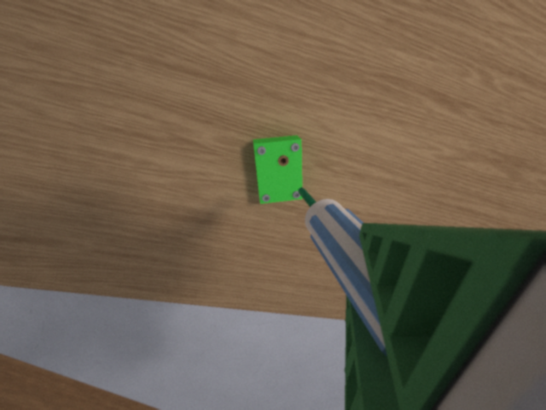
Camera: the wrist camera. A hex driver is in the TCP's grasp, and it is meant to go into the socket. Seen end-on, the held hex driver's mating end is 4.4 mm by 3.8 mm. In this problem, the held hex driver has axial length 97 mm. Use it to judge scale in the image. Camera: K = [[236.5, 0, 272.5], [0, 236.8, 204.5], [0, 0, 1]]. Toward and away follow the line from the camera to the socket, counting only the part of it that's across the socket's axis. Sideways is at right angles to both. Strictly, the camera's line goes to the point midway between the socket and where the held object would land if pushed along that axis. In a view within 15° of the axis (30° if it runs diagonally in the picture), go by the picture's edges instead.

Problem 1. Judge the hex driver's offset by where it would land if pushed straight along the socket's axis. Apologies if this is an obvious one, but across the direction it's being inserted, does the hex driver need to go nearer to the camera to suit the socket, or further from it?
nearer
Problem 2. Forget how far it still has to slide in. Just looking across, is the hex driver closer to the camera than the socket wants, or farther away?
farther away
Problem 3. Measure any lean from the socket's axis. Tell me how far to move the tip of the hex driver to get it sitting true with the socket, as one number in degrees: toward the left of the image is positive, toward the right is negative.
-6°
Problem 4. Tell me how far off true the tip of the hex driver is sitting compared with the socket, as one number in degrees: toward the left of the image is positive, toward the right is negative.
6°
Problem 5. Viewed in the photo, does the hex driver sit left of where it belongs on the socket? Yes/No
No
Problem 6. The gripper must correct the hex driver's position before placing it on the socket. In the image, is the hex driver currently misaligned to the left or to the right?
To the right
